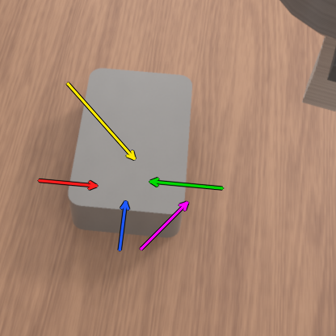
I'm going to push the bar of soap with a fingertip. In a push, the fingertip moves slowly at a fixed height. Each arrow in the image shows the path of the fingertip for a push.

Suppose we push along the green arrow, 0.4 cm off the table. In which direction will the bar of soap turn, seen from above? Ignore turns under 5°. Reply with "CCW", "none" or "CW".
CW
